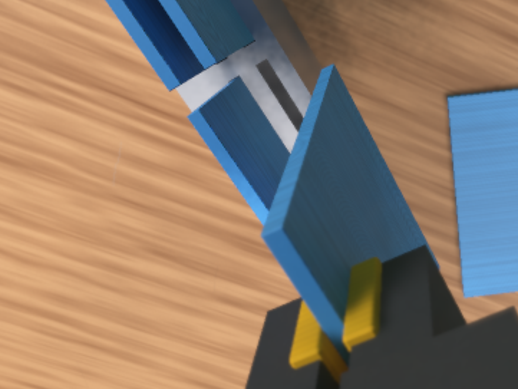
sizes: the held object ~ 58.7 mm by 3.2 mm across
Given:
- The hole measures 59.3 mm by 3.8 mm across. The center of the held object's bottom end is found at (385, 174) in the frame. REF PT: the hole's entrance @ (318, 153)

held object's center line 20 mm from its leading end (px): (384, 209)
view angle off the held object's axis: 22°

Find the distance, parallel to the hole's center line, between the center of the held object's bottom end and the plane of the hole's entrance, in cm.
Unclear from nearly end-on: roughly 2.3 to 4.5 cm. A side view would help.
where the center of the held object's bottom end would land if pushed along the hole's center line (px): (382, 142)
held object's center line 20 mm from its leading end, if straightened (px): (387, 199)

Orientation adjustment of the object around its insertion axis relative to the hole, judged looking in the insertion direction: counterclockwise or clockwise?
counterclockwise

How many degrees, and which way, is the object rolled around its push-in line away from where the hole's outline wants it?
4° clockwise.

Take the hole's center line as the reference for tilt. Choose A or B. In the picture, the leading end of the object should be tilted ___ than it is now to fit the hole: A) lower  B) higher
A

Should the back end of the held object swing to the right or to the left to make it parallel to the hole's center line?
right

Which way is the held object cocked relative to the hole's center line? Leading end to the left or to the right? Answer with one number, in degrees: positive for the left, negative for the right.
-2

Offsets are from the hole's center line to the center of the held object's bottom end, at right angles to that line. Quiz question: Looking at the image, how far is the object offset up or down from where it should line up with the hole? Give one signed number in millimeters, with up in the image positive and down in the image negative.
+3 mm

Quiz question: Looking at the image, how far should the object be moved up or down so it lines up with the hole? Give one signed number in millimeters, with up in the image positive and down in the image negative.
-3 mm
